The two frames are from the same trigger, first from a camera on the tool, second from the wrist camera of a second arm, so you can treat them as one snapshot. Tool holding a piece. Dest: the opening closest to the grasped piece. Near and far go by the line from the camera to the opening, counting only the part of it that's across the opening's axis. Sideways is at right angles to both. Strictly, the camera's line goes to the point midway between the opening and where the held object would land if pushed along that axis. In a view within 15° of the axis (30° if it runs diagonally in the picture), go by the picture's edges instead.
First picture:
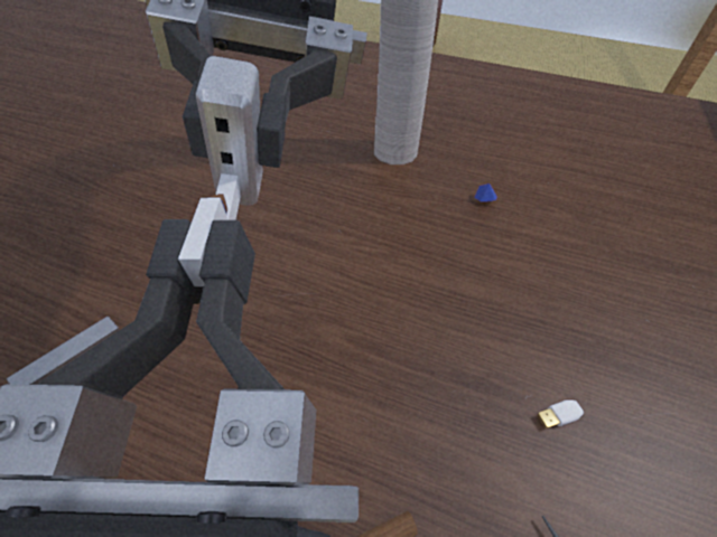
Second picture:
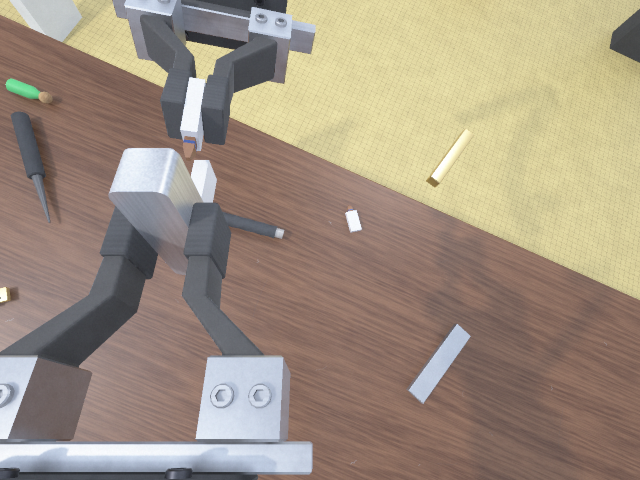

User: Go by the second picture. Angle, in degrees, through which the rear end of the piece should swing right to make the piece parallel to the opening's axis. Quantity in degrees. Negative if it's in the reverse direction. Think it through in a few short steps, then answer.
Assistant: Leading end at (188, 159)
20 mm back along its center line: (195, 110)
If it were straight, that would be at (197, 117)
The difference has a component of 3.3 px left
At about 3.01 px/mm, that's 3.3 / 3.01 = 1.1 mm
Its rear end leans asin(1.1 / 20) = 3° that way, so its leading end points right
Final answer: +3
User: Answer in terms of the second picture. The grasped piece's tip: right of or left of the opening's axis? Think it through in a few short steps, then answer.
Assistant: Leading end at (188, 159), opening at (183, 195)
Gap along the axis ≈ 15.1 mm
Pushed straight in, it lands at (179, 195)
Its miss has a component of 3.8 px left
Scale that way ≈ 3.39 px/mm
Offset = 3.8 / 3.39 = 1.1 mm
Final answer: Left
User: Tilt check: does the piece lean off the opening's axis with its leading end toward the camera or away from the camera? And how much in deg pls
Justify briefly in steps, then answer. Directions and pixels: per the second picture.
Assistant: Leading end at (188, 159)
20 mm back along its center line: (195, 110)
If it were straight, that would be at (197, 117)
The difference has a component of 6.4 px toward the camera
At about 2.03 px/mm, that's 6.4 / 2.03 = 3.2 mm
Its rear end leans asin(3.2 / 20) = 9° that way, so its leading end points away from the camera
Final answer: 9° away
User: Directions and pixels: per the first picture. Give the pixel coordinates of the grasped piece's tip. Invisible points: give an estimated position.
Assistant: (222, 196)
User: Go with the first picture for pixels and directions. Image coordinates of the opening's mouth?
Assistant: (227, 158)
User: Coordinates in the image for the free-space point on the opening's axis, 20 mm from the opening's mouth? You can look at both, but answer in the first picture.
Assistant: (214, 209)
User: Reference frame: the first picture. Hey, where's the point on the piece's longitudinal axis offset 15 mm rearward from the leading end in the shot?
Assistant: (210, 232)
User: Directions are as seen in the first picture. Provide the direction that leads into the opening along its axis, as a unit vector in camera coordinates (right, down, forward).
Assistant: [0.02, -0.88, 0.47]
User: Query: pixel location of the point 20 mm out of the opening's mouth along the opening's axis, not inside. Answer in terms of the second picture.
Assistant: (194, 148)
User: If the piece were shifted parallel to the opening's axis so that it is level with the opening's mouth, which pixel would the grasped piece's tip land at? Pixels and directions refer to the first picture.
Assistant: (230, 158)
